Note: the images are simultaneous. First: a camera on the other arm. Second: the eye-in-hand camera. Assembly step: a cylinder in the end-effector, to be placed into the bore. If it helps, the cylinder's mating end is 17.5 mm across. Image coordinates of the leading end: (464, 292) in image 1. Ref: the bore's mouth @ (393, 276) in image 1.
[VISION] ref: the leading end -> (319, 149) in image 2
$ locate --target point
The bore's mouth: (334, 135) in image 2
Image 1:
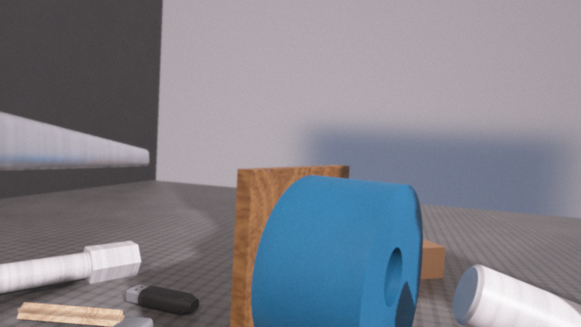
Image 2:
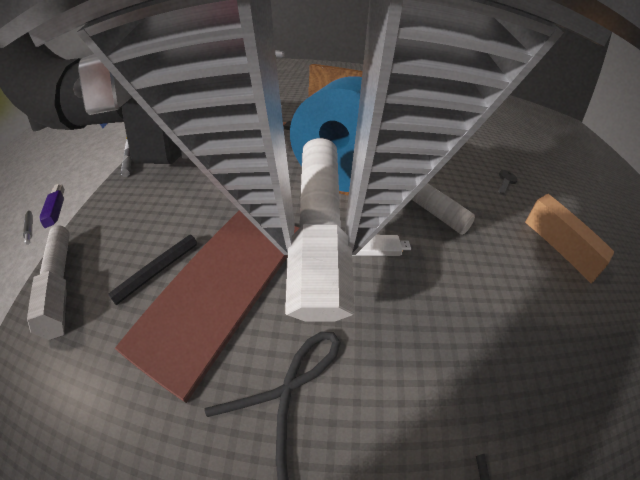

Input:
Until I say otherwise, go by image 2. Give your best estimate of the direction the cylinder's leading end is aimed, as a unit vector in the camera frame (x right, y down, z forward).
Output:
[0.00, -0.88, 0.47]
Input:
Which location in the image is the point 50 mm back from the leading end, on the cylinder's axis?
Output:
(319, 234)
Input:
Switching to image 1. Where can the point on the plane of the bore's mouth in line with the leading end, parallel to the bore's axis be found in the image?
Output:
(393, 276)
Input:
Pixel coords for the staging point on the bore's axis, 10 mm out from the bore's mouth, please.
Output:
(426, 284)
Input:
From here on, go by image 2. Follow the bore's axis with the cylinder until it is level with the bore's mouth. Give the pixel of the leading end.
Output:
(332, 134)
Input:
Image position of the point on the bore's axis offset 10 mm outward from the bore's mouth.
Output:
(328, 142)
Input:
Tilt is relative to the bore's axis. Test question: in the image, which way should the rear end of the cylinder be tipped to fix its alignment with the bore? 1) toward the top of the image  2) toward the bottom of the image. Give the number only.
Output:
1
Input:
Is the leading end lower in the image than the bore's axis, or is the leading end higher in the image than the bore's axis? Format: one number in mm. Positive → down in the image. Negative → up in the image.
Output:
-0.5
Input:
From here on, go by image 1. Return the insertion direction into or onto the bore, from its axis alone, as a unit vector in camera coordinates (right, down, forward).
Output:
[-0.85, -0.07, 0.52]
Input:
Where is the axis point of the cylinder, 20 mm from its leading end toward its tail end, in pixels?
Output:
(536, 321)
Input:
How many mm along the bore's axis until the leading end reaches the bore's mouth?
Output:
20.5 mm
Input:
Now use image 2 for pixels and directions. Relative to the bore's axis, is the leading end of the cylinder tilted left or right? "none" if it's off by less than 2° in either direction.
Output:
Left
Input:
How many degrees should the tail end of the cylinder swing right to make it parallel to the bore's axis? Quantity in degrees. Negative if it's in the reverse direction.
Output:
-19
